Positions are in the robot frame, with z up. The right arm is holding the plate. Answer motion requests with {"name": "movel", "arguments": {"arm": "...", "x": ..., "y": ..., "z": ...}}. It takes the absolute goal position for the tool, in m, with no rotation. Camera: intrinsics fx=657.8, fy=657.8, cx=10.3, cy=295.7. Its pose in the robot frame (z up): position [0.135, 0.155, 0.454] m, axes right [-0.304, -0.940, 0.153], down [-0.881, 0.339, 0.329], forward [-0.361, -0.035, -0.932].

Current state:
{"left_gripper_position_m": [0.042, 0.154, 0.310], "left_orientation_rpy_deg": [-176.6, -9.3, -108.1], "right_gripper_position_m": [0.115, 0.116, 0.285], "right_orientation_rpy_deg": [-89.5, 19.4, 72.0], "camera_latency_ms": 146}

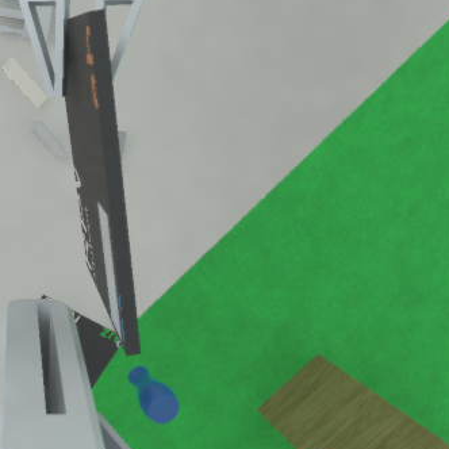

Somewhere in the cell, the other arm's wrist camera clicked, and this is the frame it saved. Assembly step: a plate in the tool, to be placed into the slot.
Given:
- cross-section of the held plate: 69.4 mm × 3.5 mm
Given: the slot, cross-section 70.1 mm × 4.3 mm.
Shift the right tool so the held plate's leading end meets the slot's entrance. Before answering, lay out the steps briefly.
Now at [0.115, 0.116, 0.285]
Move by [0.001, 0.022, 0.016]
x: 0.115 + 0.001 = 0.116
y: 0.116 + 0.022 = 0.138
z: 0.285 + 0.016 = 0.301
Final answer: {"name": "movel", "arguments": {"arm": "right", "x": 0.116, "y": 0.138, "z": 0.301}}

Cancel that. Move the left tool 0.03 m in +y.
{"name": "movel", "arguments": {"arm": "left", "x": 0.042, "y": 0.184, "z": 0.310}}

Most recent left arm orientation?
[-176.6, -9.3, -108.1]
